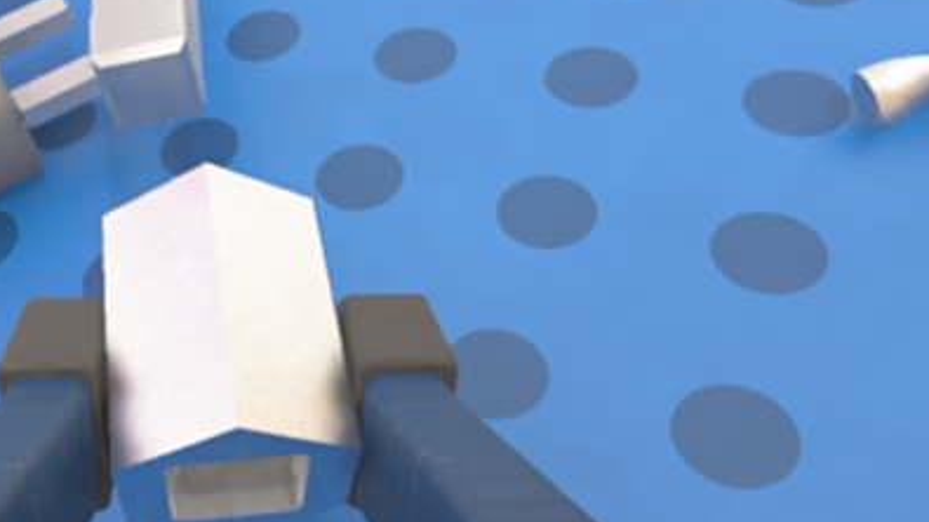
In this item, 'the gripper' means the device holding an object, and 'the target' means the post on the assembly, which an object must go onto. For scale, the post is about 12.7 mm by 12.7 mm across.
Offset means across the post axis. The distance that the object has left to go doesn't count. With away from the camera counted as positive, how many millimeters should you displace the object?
1 mm
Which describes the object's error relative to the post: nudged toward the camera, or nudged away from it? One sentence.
It's nudged toward the camera.
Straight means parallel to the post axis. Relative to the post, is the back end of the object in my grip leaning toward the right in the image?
Yes
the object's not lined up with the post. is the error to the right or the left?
to the right
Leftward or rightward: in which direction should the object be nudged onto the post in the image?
Leftward
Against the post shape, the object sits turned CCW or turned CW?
CW
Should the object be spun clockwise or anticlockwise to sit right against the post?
anticlockwise
